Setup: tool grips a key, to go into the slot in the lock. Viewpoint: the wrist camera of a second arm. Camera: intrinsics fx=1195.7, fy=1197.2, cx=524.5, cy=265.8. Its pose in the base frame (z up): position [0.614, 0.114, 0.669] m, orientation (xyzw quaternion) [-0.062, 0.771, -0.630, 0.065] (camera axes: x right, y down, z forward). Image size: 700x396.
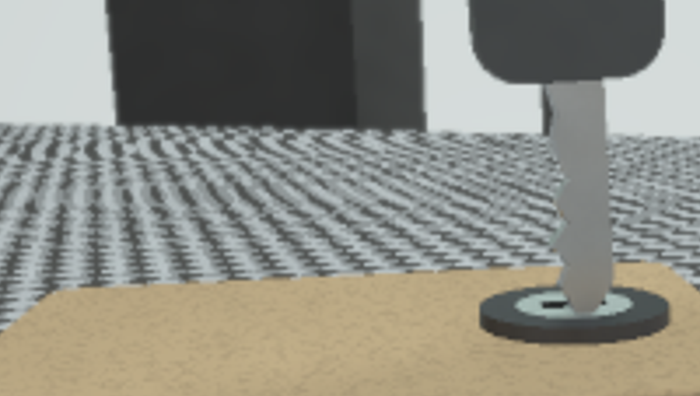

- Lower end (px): [583, 311]
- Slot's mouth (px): [573, 304]
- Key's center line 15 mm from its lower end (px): [575, 163]
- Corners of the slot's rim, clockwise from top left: [539, 302], [603, 299], [609, 305], [543, 309]
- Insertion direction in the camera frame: [0.02, 0.98, 0.20]
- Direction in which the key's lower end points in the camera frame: [0.06, 0.98, 0.17]

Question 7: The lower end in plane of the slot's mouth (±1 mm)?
Yes
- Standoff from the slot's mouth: 0.2 mm
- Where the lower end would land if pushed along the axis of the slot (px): [583, 313]
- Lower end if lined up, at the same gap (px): [573, 302]

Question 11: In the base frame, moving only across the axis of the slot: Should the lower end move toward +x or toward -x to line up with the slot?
+x

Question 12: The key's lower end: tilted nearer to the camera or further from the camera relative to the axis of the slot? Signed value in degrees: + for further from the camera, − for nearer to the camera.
-1.2

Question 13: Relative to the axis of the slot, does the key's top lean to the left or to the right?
Left

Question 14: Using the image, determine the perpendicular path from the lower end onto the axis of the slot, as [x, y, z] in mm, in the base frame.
[1.6, -4.0, 0.0]

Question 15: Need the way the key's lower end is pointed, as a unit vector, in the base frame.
[-0.04, 0.02, -1.00]

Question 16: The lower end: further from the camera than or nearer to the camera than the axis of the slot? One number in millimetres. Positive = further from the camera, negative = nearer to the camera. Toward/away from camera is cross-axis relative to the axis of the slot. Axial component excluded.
-4.2

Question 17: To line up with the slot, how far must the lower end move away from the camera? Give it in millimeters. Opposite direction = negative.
4.2
